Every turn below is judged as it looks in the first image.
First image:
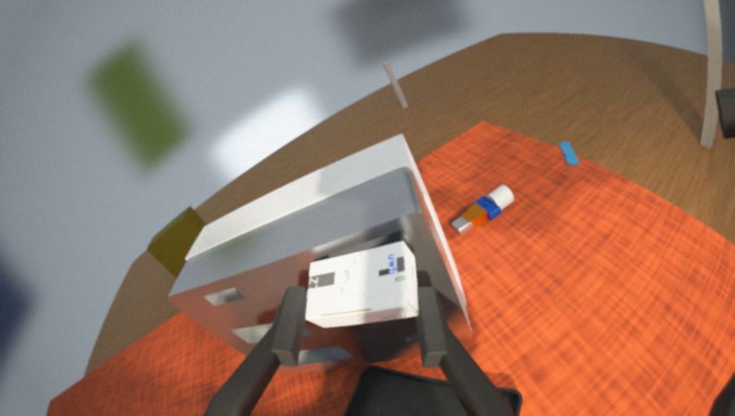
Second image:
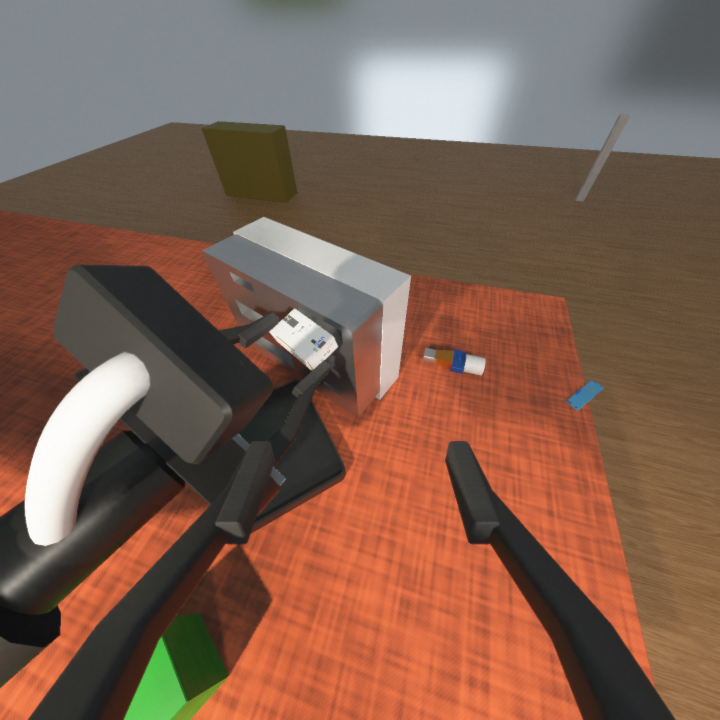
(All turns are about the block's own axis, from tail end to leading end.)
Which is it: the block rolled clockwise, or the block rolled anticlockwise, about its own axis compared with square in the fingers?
Anticlockwise

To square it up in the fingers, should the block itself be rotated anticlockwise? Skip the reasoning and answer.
No
